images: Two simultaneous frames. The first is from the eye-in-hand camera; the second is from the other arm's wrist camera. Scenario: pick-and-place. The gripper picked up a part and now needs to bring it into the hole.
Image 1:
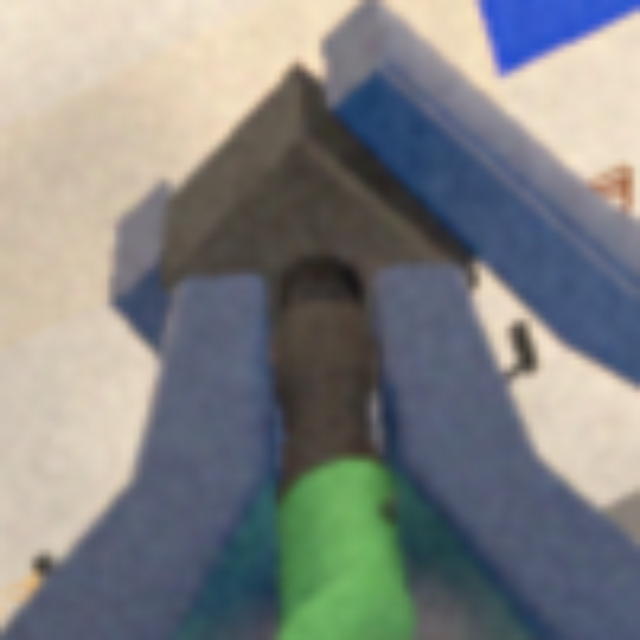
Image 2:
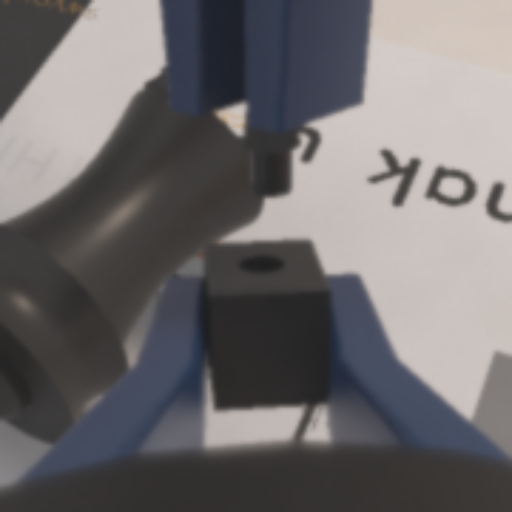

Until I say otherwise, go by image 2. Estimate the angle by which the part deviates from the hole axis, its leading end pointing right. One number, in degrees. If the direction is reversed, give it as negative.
0

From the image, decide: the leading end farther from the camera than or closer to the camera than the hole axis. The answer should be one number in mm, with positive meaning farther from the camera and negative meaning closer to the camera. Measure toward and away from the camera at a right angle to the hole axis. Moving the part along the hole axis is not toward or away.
2

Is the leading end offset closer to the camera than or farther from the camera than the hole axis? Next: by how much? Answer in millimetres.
Farther, 2 mm

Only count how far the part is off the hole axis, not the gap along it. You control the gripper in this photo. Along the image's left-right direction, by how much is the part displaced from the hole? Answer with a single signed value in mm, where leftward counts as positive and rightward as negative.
-1 mm

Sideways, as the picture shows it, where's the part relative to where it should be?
Too far right
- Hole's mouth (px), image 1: x=320, y=295
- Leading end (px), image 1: x=319, y=315
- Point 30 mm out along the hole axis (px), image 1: x=338, y=510
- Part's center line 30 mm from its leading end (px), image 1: x=337, y=547
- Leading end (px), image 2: x=271, y=191
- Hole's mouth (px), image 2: x=261, y=263
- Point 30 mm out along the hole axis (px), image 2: x=258, y=14
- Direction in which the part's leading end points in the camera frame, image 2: [0.02, 0.91, 0.41]
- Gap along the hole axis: 9 mm
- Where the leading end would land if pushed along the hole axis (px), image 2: x=272, y=257
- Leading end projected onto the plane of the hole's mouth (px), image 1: x=315, y=262
